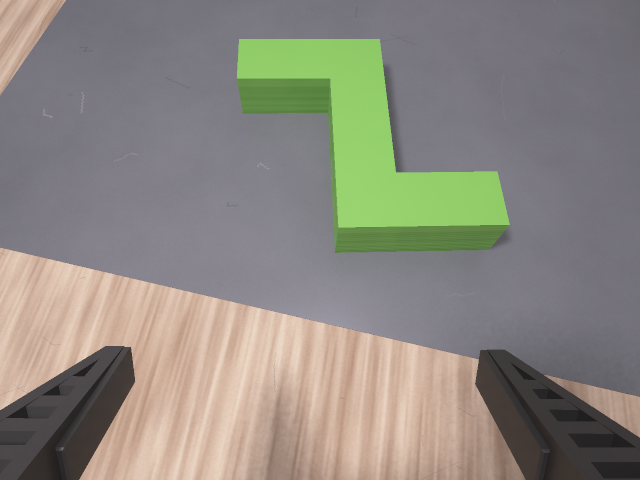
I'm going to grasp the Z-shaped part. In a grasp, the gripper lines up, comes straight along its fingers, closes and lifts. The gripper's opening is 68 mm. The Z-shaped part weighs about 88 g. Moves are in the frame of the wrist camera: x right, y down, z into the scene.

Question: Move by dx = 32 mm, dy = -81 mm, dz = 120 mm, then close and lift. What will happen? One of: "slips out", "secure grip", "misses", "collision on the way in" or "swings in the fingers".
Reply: secure grip

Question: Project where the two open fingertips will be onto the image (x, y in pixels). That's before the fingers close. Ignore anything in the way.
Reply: [309, 113] and [459, 117]

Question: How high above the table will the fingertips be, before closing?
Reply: 12 mm

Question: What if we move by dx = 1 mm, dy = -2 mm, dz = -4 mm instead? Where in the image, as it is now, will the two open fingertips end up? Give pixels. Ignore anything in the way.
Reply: [132, 357] and [491, 361]

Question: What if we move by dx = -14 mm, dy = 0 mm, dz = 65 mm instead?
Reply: [169, 313] and [373, 315]

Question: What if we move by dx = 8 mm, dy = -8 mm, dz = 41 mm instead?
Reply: [218, 296] and [456, 299]

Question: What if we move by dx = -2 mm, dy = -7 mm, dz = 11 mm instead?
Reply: [145, 320] and [453, 323]
